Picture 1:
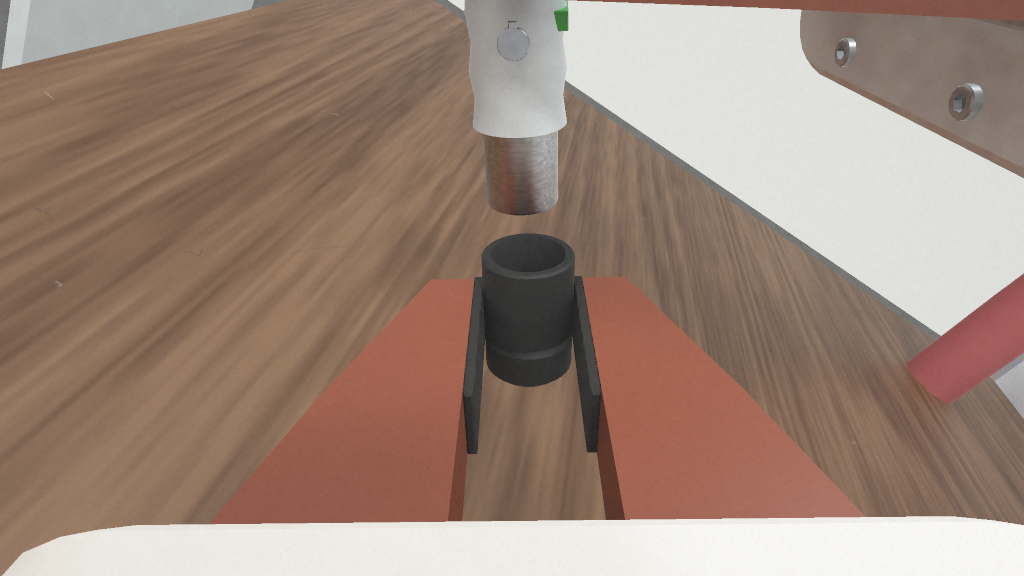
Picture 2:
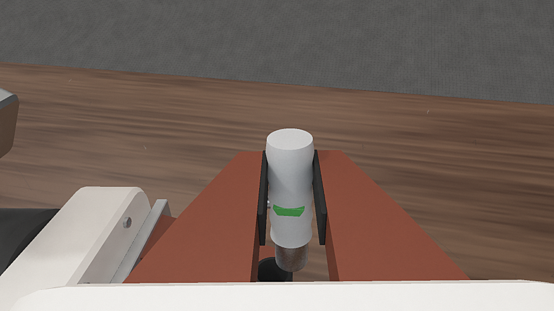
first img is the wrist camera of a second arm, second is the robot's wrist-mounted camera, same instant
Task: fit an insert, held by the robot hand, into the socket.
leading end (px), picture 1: (522, 200)
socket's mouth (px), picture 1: (528, 253)
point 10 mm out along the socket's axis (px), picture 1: (527, 198)
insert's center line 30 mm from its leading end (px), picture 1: (515, 17)
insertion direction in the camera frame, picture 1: [0.01, 0.86, 0.52]
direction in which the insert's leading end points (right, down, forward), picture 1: [0.04, 0.85, 0.52]
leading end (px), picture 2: (291, 259)
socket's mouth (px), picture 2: (272, 271)
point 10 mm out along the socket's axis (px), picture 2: (271, 254)
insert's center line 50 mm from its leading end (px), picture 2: (289, 146)
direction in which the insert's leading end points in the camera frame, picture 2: [0.03, 0.86, 0.50]
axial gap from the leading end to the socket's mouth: 0.0064 m
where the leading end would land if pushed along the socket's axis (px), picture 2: (291, 270)
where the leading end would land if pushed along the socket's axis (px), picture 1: (523, 233)

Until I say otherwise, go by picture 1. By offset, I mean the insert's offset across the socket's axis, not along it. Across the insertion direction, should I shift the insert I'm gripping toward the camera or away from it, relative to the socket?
I should shift it toward the camera.

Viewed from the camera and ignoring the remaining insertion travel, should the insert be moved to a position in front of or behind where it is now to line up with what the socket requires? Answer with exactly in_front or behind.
in_front

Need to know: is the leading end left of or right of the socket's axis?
left

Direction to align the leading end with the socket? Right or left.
right

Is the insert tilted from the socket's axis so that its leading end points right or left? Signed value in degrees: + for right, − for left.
+1

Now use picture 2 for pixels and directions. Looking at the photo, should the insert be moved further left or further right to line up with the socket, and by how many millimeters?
Further left, 7.6 mm

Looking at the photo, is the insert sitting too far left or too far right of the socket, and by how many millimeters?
Too far right, 7.6 mm
